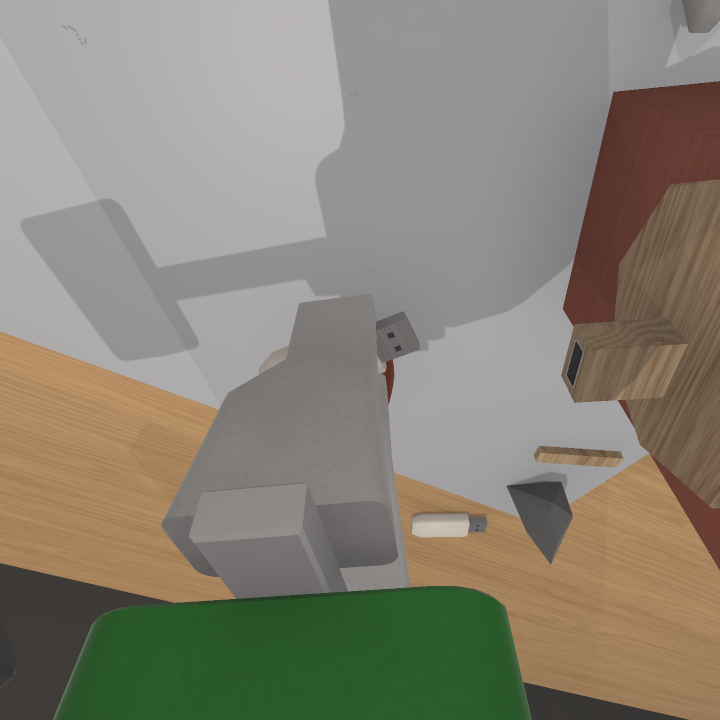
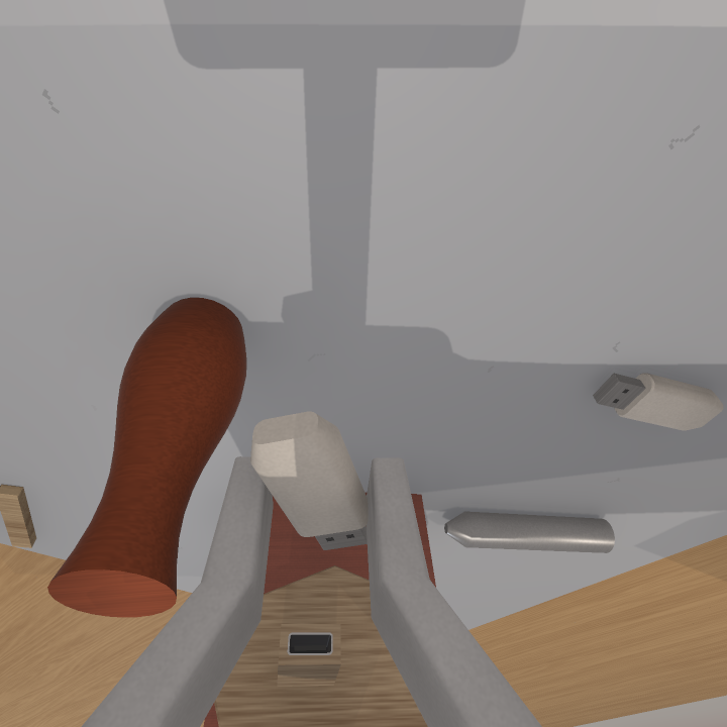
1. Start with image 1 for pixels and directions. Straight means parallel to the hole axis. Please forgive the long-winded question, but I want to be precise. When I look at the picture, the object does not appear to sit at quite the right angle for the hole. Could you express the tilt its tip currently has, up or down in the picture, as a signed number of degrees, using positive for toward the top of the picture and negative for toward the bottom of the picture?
+15.8°
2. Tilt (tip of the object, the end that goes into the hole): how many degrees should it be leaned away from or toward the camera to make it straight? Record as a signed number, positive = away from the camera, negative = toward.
13.1°
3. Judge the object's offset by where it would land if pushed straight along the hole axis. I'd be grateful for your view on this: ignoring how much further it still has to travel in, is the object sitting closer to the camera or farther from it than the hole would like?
farther
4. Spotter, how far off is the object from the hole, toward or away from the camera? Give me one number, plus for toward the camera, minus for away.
-5.3 mm
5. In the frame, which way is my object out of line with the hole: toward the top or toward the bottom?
top
